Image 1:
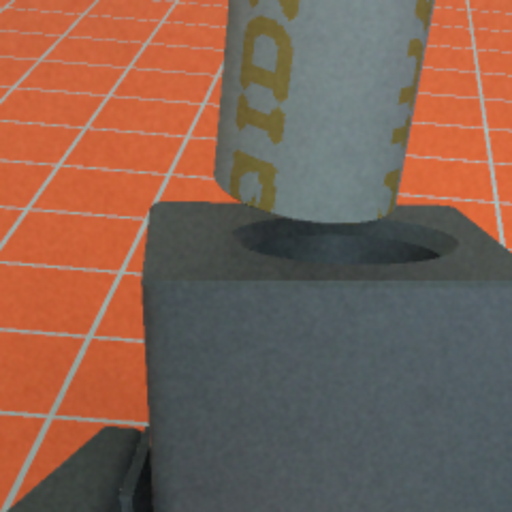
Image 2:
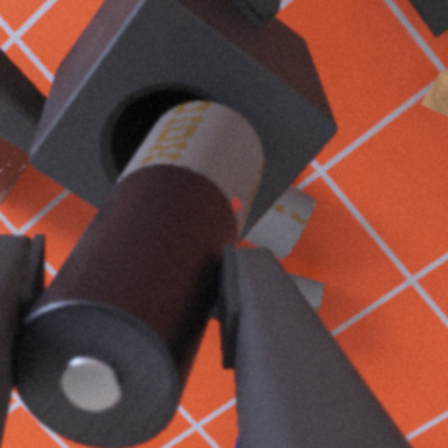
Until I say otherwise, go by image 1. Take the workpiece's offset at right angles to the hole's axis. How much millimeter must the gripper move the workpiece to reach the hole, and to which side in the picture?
4.7 mm to the right
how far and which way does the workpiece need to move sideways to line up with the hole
4.7 mm right
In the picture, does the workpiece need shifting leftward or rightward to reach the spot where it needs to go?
It needs shifting rightward.
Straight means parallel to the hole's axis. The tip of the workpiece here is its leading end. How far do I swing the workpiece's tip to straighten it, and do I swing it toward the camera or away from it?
10°, toward the camera
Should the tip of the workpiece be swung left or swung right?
It should be swung right.
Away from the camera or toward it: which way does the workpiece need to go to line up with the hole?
toward
